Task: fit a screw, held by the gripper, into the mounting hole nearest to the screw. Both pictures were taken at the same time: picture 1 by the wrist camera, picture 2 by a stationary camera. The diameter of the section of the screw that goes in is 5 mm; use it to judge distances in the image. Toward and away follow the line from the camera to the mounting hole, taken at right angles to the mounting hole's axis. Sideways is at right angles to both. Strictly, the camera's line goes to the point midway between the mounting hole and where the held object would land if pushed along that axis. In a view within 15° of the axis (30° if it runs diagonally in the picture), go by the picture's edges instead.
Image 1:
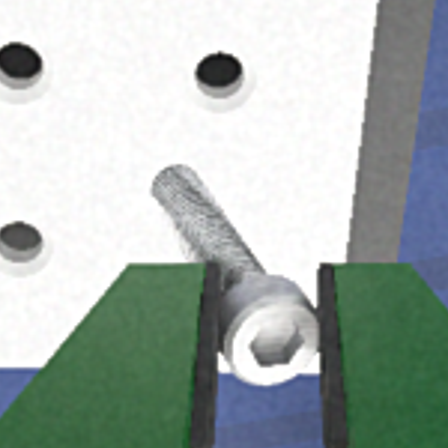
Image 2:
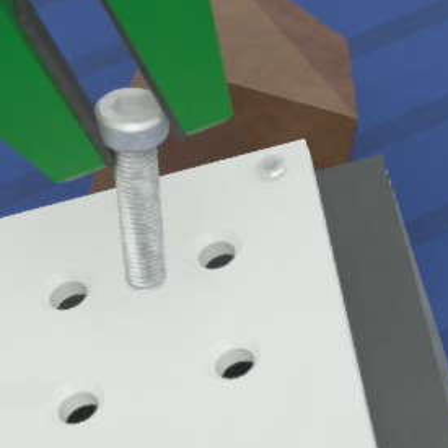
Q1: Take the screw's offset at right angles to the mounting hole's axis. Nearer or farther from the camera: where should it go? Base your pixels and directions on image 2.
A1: farther

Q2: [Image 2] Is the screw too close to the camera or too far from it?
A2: Too close

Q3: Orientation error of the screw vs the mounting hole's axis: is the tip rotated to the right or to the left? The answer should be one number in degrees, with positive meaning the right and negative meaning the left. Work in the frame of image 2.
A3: -15

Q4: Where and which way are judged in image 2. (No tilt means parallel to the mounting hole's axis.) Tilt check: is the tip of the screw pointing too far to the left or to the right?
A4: left
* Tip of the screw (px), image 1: [174, 186]
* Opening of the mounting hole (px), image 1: [220, 79]
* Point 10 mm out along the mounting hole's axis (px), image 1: [224, 118]
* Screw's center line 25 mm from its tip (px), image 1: [265, 326]
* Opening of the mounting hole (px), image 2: [232, 358]
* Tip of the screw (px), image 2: [146, 279]
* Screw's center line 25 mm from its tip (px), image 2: [132, 122]
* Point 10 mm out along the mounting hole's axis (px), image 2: [210, 311]
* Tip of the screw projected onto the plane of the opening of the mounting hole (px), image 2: [196, 380]
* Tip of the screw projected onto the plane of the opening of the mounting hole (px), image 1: [171, 95]

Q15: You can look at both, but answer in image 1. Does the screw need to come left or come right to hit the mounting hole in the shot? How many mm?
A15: Right, 5 mm

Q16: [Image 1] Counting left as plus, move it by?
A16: -5 mm
